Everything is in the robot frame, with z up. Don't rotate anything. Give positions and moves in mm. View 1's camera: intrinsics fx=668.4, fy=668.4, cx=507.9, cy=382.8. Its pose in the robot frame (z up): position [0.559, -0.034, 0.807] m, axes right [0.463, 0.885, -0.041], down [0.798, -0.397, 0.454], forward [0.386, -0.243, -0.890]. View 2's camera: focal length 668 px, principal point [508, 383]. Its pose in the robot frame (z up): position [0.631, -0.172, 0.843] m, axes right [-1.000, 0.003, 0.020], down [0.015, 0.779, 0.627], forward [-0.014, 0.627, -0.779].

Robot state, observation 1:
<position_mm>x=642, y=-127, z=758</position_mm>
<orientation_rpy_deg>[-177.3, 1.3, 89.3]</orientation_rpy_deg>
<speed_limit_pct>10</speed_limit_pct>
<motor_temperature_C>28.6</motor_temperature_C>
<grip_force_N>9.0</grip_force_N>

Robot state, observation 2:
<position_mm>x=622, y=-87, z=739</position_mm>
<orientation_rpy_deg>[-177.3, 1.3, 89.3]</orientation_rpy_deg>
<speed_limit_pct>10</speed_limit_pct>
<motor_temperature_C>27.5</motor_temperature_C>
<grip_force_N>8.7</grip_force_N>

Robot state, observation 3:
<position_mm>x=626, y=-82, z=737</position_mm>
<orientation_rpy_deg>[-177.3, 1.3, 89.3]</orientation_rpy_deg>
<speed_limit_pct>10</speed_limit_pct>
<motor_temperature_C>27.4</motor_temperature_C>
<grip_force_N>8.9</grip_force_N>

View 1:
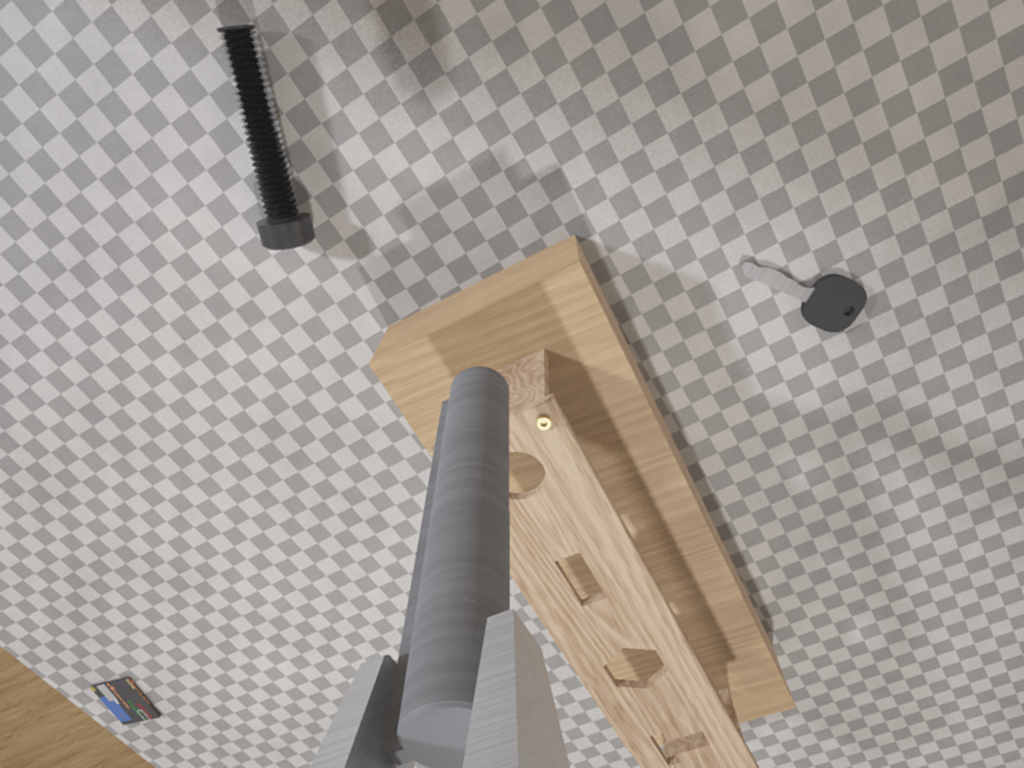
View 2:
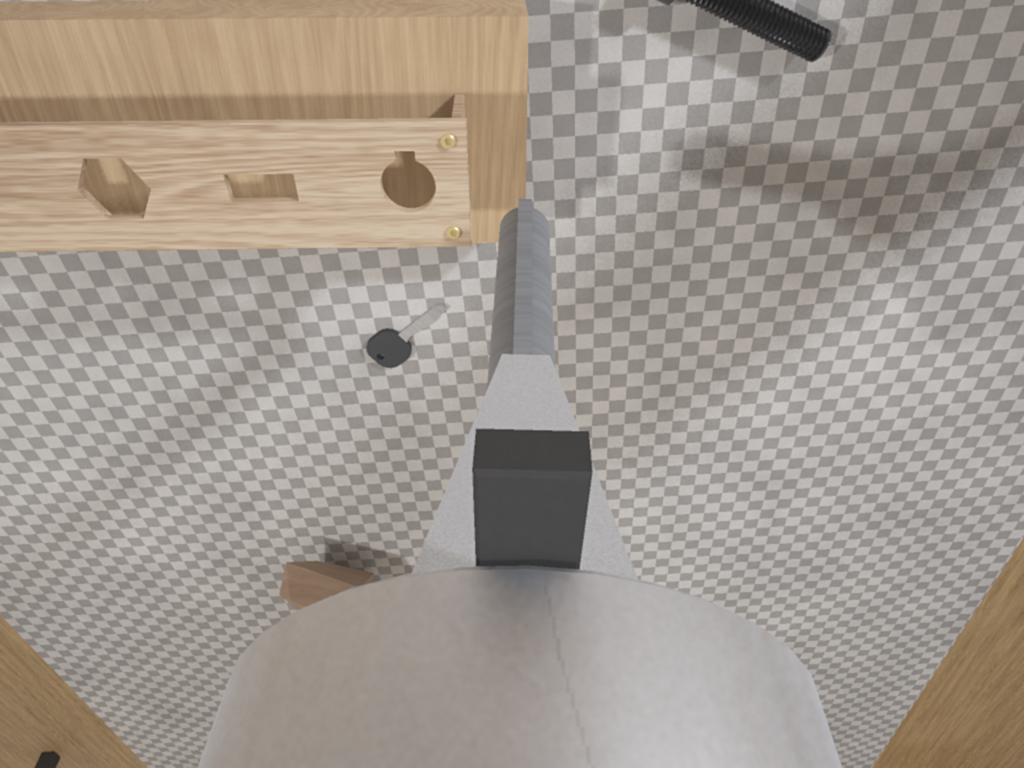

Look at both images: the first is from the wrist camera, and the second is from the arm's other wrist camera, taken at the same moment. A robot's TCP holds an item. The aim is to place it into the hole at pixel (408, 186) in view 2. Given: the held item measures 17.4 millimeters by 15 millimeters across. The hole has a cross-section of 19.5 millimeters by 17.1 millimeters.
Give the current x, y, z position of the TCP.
x=626, y=-82, z=737
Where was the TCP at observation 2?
x=622, y=-87, z=739
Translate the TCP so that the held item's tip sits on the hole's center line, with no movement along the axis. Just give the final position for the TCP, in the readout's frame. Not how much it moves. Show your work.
Now at x=626, y=-82, z=737
Move by x=35, y=-8, z=0
x: 626 + 35 = 661
y: -82 - 8 = -90
z: 737 + 0 = 737
Final answer: x=661, y=-90, z=737
